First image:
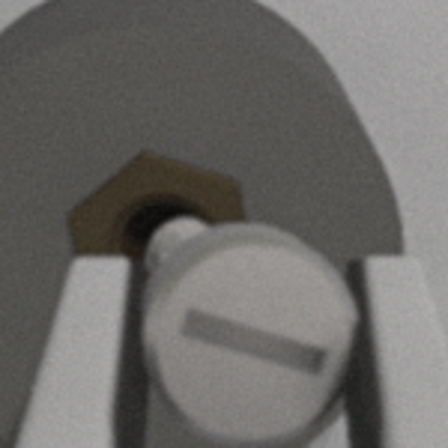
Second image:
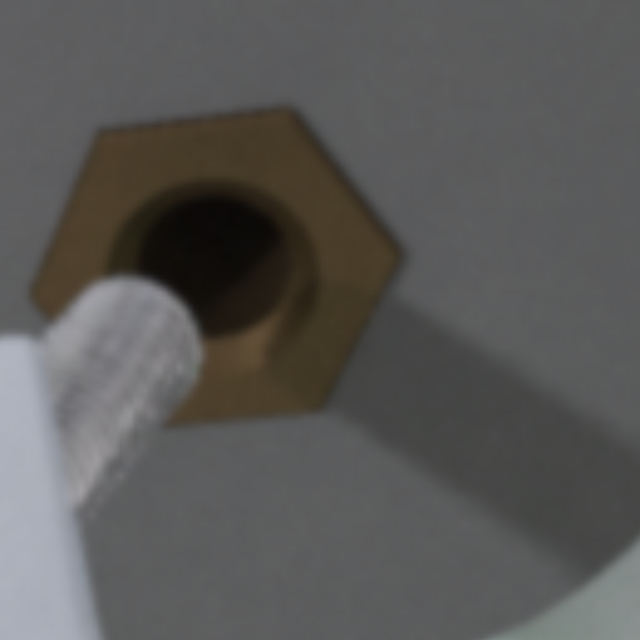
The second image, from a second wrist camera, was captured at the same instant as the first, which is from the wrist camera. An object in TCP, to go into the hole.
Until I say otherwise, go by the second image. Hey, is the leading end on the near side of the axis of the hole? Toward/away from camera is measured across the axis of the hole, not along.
Yes

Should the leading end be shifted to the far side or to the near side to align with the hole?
Far side

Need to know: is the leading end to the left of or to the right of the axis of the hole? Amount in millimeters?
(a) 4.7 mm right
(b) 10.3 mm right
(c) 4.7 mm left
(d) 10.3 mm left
c

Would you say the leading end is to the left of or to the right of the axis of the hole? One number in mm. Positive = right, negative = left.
-4.7

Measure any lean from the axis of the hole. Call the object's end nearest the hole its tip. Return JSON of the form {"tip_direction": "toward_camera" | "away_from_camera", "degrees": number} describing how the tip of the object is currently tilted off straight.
{"tip_direction": "away_from_camera", "degrees": 3}

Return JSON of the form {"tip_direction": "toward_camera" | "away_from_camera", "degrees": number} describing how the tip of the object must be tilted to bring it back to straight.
{"tip_direction": "toward_camera", "degrees": 3}
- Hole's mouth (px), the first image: (163, 246)
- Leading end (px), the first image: (185, 257)
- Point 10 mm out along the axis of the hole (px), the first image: (164, 274)
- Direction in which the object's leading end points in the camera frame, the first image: [-0.16, -0.06, 0.99]
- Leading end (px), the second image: (132, 345)
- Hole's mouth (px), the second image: (211, 279)
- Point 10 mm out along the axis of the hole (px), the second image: (203, 342)
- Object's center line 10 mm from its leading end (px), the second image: (84, 401)
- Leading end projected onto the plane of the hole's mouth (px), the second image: (151, 244)
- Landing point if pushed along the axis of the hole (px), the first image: (181, 215)

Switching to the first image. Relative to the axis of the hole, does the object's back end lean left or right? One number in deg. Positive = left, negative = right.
-5

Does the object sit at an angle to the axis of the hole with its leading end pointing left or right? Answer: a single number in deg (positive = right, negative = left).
-5
